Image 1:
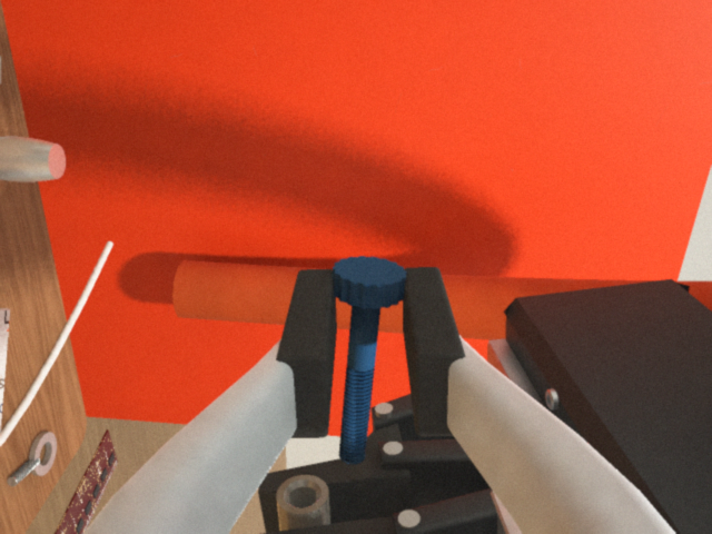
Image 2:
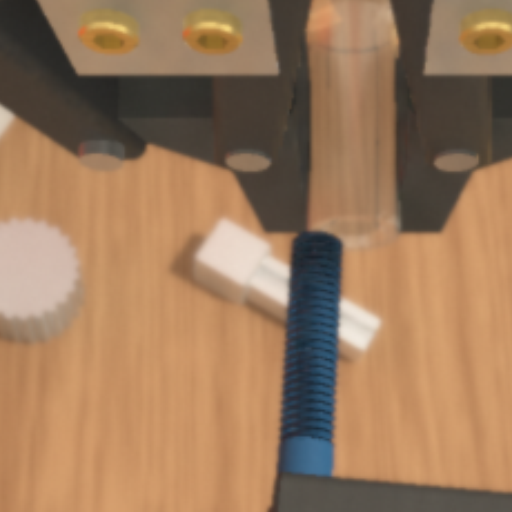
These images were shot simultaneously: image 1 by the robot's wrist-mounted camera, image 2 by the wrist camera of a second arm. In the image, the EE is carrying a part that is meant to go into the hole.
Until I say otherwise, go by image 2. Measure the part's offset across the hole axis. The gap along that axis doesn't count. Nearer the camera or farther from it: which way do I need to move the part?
Farther from it.
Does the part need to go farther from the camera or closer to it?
Farther from the camera, by 11.2 mm.
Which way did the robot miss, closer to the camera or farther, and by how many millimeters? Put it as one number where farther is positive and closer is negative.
-11.2 mm
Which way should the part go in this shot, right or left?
It should go right.
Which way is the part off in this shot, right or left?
It's off to the left.
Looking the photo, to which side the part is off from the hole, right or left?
Left
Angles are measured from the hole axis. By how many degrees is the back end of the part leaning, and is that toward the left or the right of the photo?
2°, toward the left.
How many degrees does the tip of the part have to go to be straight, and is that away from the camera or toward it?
6°, toward the camera
